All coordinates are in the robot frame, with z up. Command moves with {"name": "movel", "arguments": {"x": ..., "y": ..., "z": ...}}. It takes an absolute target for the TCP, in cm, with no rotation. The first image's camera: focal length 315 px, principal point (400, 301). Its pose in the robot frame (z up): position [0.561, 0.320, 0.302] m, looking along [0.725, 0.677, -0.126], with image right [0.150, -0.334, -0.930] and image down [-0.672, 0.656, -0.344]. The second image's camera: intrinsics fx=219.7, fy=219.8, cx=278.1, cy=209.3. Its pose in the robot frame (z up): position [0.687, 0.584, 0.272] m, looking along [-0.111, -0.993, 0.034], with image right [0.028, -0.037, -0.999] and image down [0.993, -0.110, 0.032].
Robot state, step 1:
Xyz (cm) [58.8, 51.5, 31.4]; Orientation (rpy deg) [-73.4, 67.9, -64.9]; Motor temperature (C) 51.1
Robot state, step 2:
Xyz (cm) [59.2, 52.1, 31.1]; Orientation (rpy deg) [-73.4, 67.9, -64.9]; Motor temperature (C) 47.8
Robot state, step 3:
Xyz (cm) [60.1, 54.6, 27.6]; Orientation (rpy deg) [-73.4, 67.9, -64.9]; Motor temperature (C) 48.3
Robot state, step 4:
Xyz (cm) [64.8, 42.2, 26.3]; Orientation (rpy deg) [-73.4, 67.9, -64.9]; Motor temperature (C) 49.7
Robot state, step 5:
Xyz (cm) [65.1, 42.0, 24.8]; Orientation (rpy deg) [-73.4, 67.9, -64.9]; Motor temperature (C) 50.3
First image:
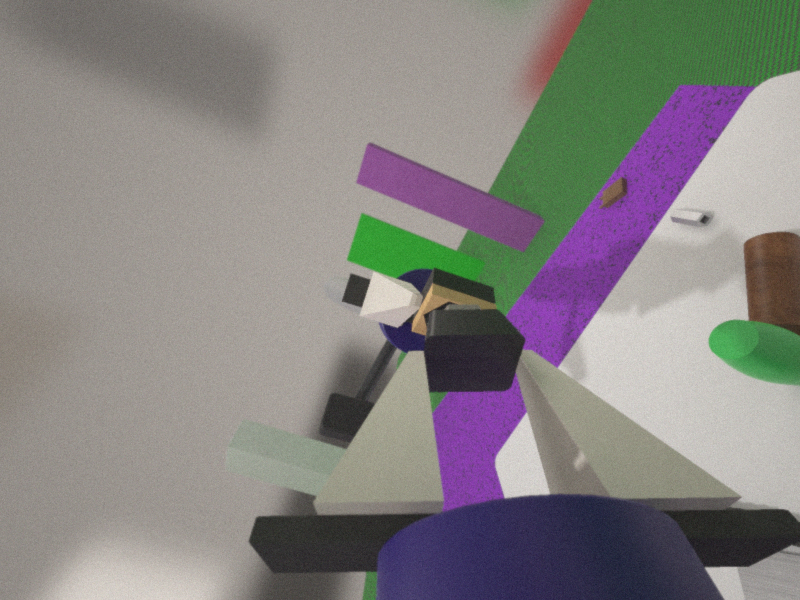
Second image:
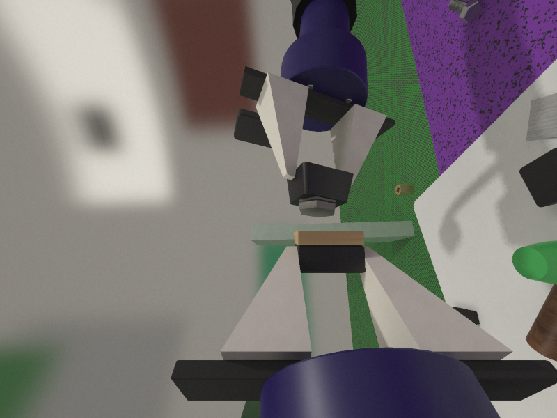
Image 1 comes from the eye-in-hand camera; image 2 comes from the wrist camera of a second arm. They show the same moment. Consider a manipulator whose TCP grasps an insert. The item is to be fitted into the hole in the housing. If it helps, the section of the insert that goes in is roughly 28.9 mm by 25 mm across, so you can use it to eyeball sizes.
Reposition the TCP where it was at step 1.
{"name": "movel", "arguments": {"x": 58.8, "y": 51.5, "z": 31.4}}
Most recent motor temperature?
50.3 C
